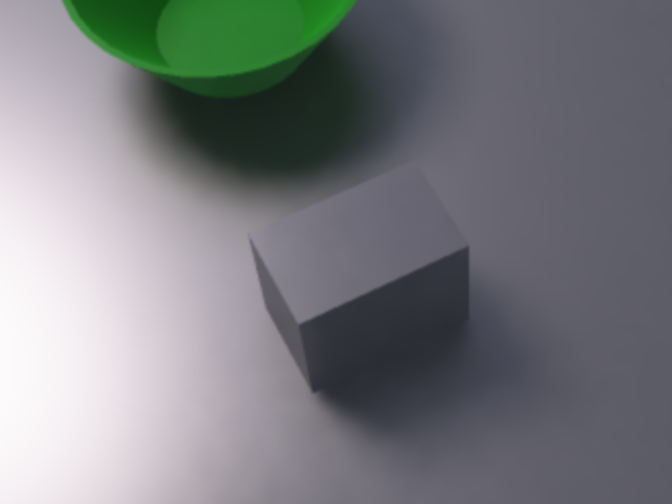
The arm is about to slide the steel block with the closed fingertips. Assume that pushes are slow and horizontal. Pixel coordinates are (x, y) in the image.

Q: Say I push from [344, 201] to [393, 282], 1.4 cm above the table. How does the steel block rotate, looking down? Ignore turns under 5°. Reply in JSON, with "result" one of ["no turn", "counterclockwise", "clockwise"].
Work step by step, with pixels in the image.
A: In the image, it goes mostly down.
The center of mass is at [363, 277]. Projected to the push's height, it's at [365, 296].
The push's line passes right of the center of mass.
Pushing down, right of the center of mass, turns it clockwise.
Answer: {"result": "clockwise"}
